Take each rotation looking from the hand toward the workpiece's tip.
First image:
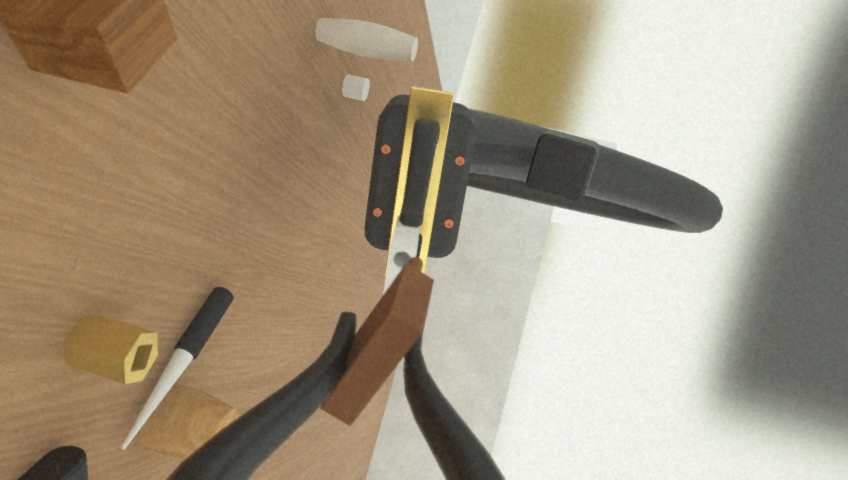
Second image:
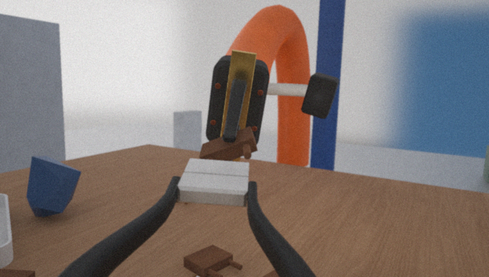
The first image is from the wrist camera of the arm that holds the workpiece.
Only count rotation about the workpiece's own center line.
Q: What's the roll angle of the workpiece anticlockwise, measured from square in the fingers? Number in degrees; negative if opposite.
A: -29
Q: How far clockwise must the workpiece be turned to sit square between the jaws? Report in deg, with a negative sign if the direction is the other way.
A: -29
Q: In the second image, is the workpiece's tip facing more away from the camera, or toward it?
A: toward
